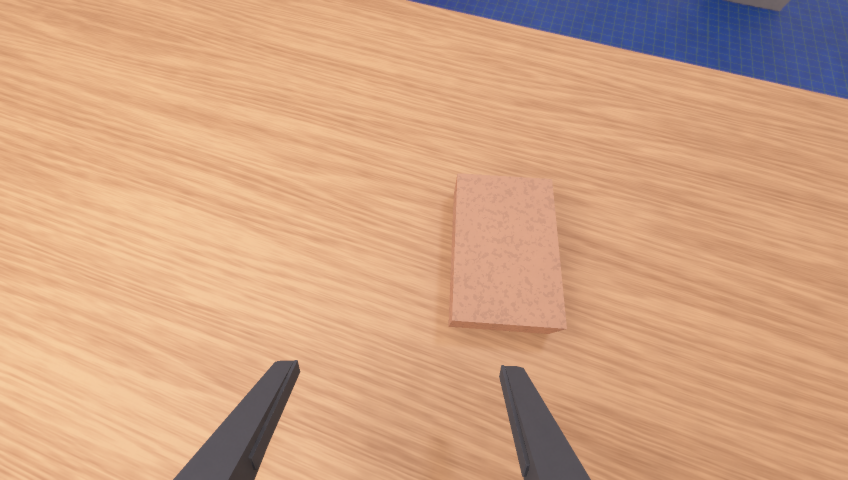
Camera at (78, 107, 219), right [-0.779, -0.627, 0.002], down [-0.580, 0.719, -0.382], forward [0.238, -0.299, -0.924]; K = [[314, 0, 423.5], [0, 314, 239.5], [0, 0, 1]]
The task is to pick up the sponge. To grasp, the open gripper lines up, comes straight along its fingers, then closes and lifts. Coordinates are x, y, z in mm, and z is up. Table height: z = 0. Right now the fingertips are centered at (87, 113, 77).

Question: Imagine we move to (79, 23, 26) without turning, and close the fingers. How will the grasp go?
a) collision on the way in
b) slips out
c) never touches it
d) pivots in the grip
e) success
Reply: e

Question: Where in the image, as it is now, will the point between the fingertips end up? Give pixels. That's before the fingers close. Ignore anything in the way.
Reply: (503, 259)

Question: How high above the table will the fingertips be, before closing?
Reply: 26 mm

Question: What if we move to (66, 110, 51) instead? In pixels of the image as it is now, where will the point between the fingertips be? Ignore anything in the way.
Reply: (439, 392)

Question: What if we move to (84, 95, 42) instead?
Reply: (429, 343)
